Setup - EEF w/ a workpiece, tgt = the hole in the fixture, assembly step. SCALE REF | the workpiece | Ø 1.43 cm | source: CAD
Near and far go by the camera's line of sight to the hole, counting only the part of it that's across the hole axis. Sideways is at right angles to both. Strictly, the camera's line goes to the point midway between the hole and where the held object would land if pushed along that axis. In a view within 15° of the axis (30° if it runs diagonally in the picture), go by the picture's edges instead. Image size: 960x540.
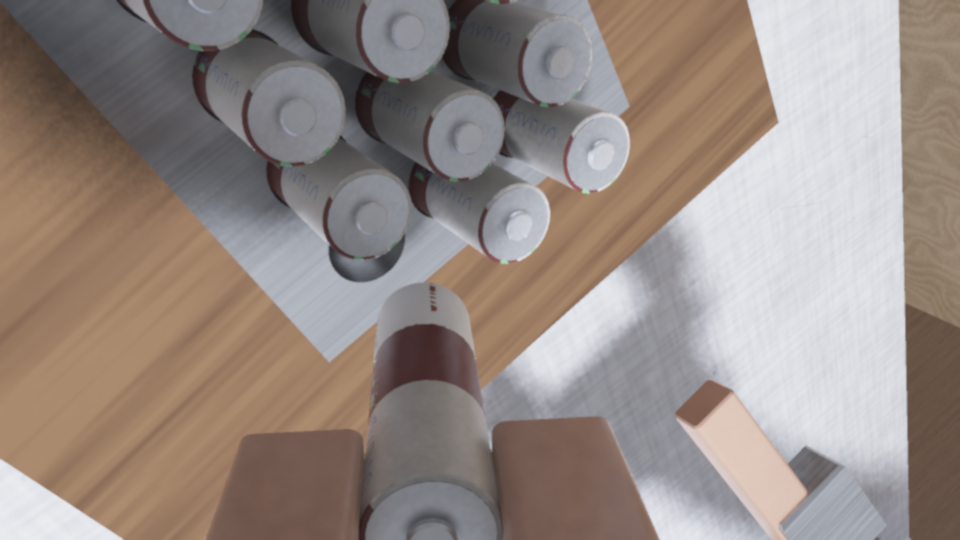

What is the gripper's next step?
Swing the workpiece's tail end 16° toward the top of the picture and 21° further from the camera, pivoting on its tip. Shift the workpiece 3.5 mm toward the top of the picture and 1.6 mm further from the camera. Then push it straight in.

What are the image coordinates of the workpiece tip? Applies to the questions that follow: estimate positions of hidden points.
(423, 324)

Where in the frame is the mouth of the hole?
(367, 244)

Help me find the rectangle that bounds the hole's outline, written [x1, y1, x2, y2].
[328, 205, 405, 282]

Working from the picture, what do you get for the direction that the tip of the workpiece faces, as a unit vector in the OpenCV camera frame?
[-0.08, -0.35, 0.93]

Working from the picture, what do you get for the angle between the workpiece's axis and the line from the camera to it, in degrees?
25

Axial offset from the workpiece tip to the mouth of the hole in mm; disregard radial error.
29.8 mm

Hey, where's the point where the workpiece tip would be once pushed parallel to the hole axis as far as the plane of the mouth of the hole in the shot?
(349, 253)
